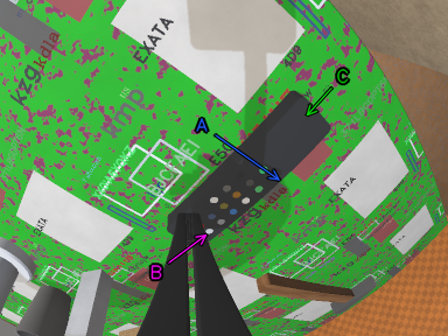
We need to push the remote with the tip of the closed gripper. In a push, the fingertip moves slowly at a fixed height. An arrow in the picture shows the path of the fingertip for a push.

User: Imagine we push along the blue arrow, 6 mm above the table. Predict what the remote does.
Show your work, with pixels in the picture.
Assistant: The push goes from (215, 135) to (278, 179).
In the picture, it goes mostly right.
The center of mass is at (244, 179).
The push's line passes above the center of mass.
Pushing right, above the center of mass, turns it clockwise.
Answer: It slides, and turns clockwise by about 35° (seen from above).
